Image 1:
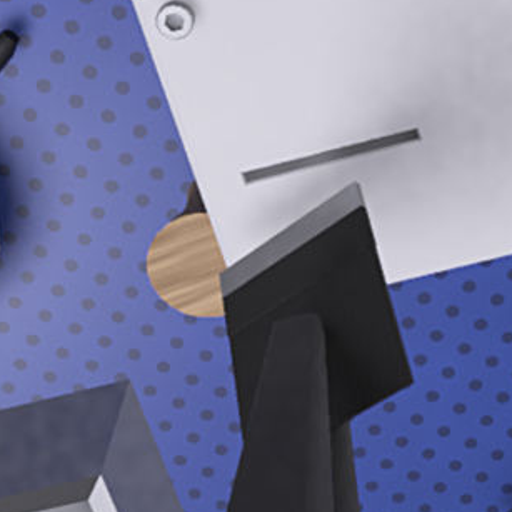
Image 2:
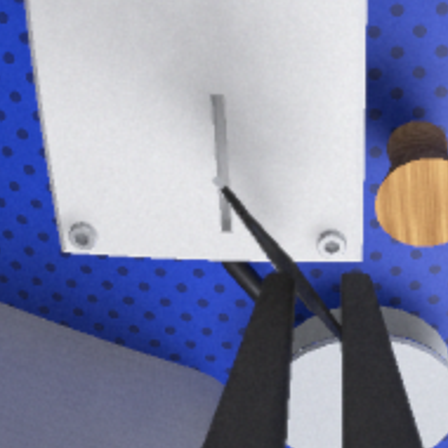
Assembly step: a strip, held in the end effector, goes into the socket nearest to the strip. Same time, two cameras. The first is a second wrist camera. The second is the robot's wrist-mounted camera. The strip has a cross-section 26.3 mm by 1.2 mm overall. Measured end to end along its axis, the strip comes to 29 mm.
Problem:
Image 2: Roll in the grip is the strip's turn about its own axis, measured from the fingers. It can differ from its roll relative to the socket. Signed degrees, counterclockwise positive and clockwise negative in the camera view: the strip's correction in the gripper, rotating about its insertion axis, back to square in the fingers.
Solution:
-28°

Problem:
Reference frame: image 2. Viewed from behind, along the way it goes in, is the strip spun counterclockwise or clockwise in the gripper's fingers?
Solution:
counterclockwise

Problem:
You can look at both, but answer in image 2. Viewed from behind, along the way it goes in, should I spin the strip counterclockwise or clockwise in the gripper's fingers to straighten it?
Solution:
clockwise

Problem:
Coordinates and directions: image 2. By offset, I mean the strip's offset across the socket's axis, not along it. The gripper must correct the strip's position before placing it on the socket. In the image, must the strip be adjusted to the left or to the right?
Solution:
To the left

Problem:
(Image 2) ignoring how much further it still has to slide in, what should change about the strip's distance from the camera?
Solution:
make it closer

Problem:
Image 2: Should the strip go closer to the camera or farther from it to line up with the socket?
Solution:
Closer

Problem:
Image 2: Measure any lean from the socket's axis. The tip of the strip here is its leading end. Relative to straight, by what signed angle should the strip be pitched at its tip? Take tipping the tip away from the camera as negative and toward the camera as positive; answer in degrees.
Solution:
+11°

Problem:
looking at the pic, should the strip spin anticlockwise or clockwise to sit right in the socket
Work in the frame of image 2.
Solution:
clockwise

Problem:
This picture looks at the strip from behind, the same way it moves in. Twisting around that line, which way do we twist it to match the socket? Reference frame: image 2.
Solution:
Clockwise.

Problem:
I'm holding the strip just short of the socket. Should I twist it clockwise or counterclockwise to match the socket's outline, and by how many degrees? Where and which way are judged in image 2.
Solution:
Clockwise, 27 degrees.

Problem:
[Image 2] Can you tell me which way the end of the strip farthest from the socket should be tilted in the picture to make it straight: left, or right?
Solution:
Left

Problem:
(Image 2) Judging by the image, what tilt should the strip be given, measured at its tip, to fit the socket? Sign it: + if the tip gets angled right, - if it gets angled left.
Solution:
26°
